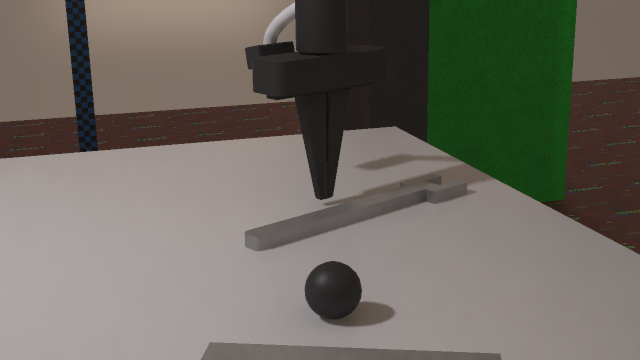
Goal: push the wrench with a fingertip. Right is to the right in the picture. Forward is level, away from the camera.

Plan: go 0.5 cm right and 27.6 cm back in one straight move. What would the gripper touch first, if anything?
The wrench
